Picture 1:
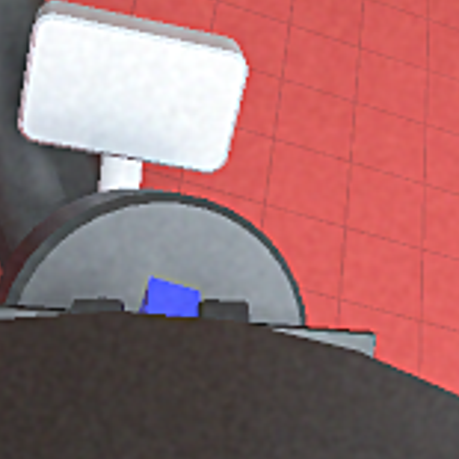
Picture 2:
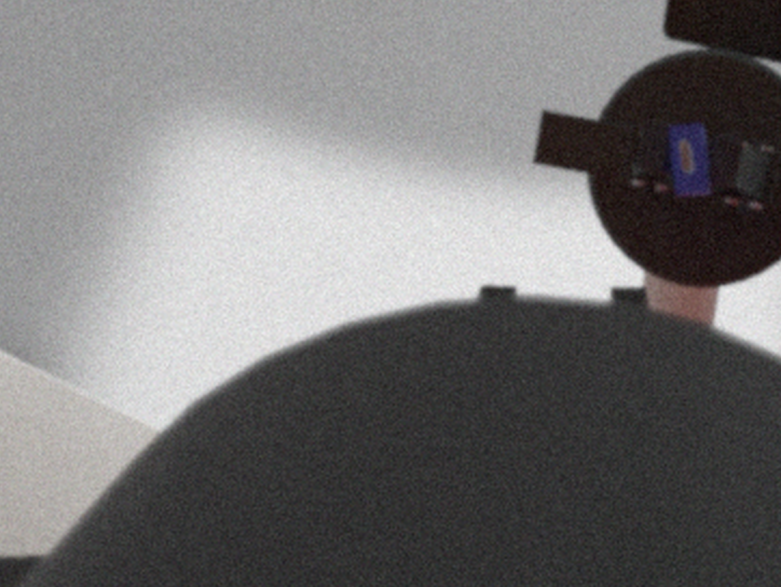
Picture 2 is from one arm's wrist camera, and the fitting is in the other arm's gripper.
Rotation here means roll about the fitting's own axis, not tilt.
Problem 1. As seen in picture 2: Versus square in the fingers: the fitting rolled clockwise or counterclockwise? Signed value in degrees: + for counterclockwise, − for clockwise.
17
